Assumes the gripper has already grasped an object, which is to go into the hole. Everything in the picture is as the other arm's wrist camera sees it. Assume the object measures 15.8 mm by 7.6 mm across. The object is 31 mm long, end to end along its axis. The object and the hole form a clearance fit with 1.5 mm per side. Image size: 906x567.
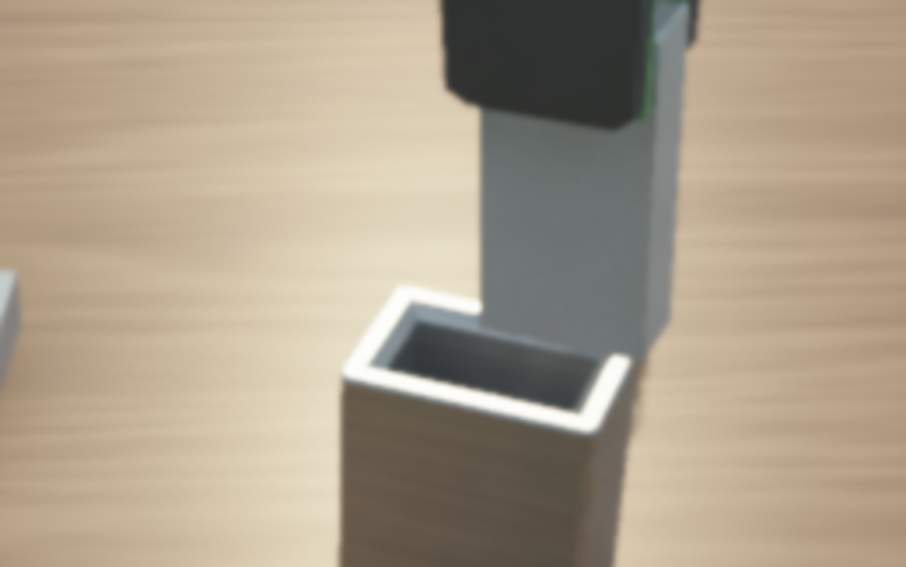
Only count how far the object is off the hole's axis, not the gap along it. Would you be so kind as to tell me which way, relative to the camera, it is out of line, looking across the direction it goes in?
Toward the camera

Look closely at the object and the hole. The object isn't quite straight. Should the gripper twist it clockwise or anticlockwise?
anticlockwise

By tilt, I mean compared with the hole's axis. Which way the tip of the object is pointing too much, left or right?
It points too much to the right.

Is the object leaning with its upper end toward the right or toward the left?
Its upper end is leaning toward the left.

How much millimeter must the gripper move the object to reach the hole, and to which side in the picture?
7.5 mm to the left

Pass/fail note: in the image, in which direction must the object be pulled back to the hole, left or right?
Left

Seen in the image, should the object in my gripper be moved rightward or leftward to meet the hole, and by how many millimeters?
Leftward, 7.5 mm
